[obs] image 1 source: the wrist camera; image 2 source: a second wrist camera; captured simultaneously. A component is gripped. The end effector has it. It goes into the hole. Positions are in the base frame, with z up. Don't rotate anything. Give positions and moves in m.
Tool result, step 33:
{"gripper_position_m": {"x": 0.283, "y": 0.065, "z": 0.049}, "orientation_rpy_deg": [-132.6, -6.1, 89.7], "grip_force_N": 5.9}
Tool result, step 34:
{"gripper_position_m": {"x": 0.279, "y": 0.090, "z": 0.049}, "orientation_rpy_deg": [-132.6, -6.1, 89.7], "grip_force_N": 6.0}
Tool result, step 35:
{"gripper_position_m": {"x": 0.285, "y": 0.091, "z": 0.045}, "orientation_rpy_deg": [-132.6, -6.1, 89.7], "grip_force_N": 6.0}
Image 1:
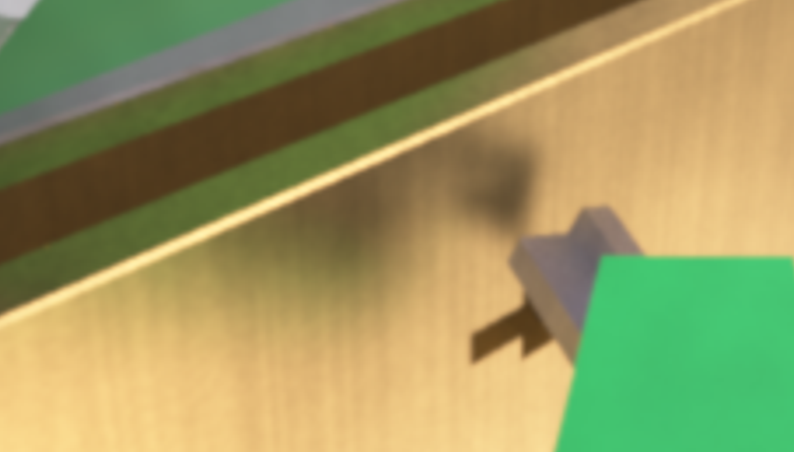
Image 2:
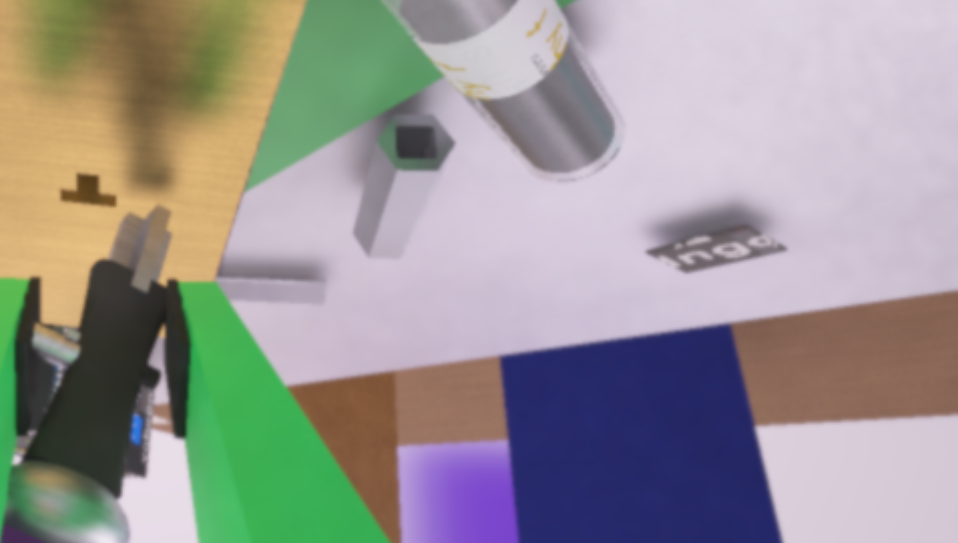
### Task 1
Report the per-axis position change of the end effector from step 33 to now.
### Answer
{"x": 0.002, "y": 0.026, "z": -0.004}

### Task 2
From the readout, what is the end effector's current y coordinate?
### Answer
0.091 m

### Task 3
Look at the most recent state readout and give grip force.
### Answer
6.0 N
